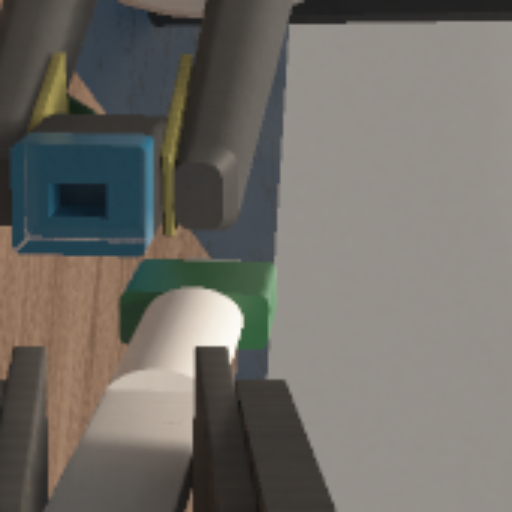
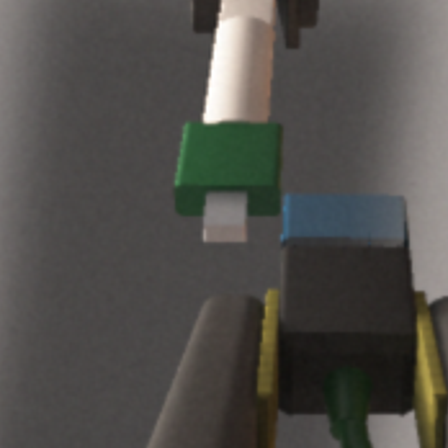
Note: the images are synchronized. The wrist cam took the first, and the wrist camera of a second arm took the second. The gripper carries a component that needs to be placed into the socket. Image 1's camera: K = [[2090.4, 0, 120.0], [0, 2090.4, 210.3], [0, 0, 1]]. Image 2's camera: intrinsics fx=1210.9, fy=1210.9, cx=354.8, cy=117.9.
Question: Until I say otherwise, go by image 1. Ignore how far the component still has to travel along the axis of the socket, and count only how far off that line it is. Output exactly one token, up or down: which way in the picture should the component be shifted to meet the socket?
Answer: up
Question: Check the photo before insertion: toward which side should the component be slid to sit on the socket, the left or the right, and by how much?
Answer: The left, 15 mm
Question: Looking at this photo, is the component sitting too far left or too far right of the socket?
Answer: It's sitting too far right.
